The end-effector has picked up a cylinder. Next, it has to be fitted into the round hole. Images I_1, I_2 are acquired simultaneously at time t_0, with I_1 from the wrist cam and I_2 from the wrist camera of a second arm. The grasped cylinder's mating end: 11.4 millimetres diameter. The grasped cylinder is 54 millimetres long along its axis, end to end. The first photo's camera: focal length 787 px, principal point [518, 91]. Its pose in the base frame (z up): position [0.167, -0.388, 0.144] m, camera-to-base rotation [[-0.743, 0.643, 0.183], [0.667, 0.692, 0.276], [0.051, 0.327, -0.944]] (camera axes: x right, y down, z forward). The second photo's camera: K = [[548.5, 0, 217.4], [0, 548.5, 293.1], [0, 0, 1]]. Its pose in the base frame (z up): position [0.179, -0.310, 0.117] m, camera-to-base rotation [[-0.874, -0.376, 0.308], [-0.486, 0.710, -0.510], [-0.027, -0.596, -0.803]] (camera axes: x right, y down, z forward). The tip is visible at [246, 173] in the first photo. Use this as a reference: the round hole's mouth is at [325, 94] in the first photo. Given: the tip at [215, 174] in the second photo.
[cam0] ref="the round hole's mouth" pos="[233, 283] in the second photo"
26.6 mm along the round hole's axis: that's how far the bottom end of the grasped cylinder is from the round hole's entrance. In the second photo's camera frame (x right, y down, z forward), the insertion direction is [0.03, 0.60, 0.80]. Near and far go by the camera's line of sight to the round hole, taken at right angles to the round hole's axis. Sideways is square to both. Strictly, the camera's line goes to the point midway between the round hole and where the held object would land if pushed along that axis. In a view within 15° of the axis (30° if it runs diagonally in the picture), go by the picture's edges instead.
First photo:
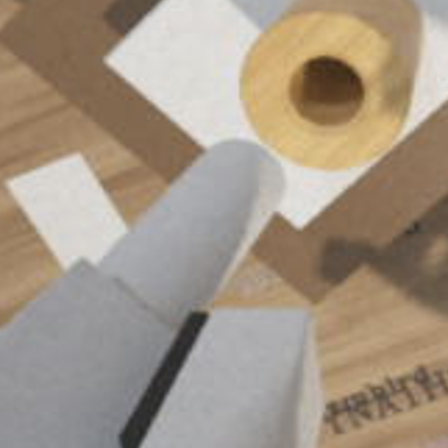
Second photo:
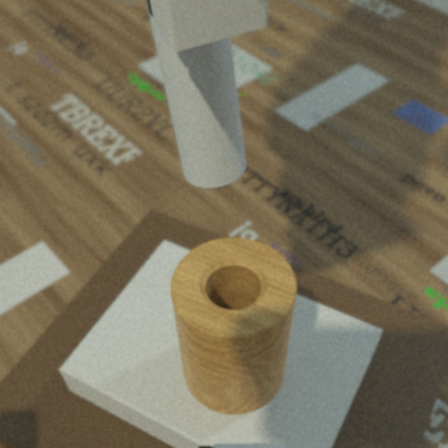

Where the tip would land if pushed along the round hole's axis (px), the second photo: [219, 266]
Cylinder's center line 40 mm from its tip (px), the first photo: [51, 410]
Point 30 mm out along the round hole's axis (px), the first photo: [282, 174]

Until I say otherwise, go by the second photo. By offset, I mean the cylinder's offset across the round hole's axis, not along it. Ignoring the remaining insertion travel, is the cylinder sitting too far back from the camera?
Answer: Yes.

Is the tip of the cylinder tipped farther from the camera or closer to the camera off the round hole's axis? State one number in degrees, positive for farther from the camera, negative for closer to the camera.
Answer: -6

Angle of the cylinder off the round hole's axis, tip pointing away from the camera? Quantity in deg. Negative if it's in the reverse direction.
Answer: -6
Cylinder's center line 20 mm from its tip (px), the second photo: [197, 67]

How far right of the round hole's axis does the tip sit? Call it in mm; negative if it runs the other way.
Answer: -3.0

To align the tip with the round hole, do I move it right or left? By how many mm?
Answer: Right, 3.0 mm
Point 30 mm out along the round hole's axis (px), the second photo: [232, 176]
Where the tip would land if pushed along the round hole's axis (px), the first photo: [292, 102]
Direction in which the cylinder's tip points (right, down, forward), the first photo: [0.09, -0.39, 0.92]

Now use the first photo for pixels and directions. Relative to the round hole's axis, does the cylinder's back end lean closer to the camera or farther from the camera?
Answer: Farther

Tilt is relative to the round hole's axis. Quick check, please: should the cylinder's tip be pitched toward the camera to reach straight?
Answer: No
